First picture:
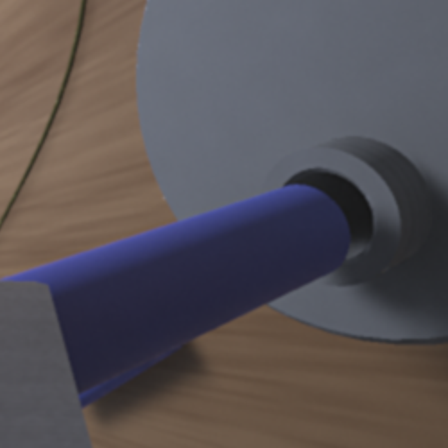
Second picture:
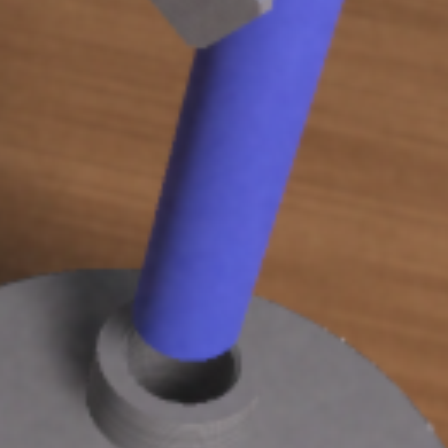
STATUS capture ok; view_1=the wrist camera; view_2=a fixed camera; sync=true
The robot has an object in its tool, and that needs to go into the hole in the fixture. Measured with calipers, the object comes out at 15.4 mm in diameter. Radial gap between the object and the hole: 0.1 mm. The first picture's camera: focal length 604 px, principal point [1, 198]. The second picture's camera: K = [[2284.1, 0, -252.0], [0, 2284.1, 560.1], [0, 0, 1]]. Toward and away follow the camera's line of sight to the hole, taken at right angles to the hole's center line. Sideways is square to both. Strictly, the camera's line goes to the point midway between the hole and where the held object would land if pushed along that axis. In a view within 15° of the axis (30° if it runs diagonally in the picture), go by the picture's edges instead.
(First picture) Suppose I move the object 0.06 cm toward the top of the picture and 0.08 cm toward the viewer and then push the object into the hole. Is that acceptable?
Not yet. That move goes the wrong way. Move the object 0.06 cm toward the top of the picture and 0.08 cm away from the viewer. Then slide it straight in.
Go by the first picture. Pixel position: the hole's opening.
[323, 217]
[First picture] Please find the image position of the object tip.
[301, 231]
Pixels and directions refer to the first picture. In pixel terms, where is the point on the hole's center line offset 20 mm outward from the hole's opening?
[249, 249]
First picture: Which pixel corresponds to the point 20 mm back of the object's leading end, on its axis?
[222, 263]
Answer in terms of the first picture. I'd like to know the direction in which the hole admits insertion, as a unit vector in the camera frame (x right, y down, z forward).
[0.83, -0.23, 0.51]
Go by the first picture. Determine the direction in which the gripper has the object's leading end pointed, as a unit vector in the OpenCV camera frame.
[0.83, -0.20, 0.52]
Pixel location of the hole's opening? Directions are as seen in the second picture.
[181, 356]
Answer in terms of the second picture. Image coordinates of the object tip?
[186, 317]
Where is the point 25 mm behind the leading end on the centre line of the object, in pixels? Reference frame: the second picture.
[220, 197]
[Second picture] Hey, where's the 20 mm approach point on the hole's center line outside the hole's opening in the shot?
[210, 263]
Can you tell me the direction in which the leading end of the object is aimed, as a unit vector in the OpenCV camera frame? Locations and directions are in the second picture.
[-0.02, 0.55, 0.84]
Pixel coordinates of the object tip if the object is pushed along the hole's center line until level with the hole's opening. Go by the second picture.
[175, 353]
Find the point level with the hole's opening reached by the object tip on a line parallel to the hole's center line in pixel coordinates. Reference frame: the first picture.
[328, 219]
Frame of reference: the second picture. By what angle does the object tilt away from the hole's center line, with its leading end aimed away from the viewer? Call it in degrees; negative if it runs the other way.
1.5
